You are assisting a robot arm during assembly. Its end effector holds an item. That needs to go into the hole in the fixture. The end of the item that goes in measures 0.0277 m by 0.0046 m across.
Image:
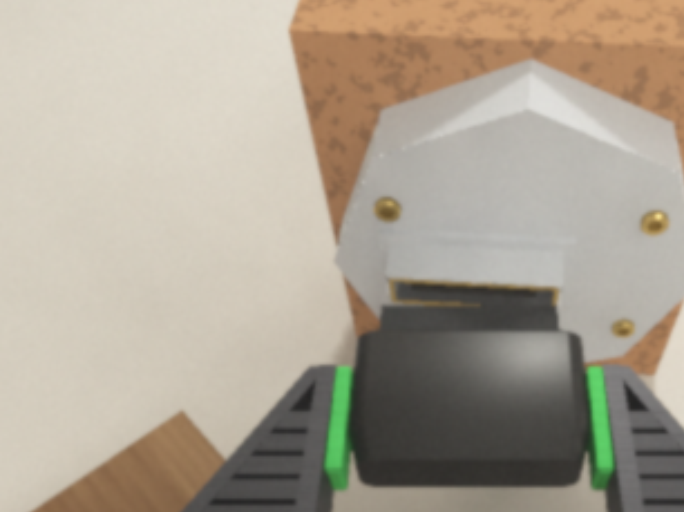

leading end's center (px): (469, 313)
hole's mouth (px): (473, 295)
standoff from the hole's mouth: 10.1 mm
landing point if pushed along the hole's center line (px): (473, 266)
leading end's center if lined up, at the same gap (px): (469, 340)
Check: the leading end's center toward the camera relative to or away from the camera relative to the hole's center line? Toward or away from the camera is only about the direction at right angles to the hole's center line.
toward
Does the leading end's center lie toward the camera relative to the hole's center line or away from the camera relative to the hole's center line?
toward
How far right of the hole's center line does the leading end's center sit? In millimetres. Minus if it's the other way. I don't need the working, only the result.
-0.4
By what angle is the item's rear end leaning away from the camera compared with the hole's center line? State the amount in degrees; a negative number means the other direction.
-1
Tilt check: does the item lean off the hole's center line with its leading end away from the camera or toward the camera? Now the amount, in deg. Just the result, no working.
away, 1 degree
